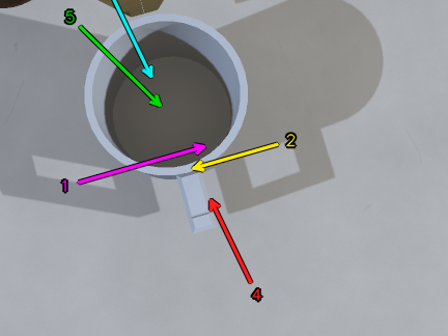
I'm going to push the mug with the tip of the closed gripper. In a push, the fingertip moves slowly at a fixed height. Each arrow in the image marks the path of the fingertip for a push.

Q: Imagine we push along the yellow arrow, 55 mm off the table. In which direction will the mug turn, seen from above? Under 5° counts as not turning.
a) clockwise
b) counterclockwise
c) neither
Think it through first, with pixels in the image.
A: The push goes from [277, 144] to [194, 168].
In the image, it goes mostly left.
The center of mass is at [173, 118]. Projected to the push's height, it's at [171, 113].
The push's line passes below the center of mass.
Pushing left, below the center of mass, turns it clockwise.
Answer: a
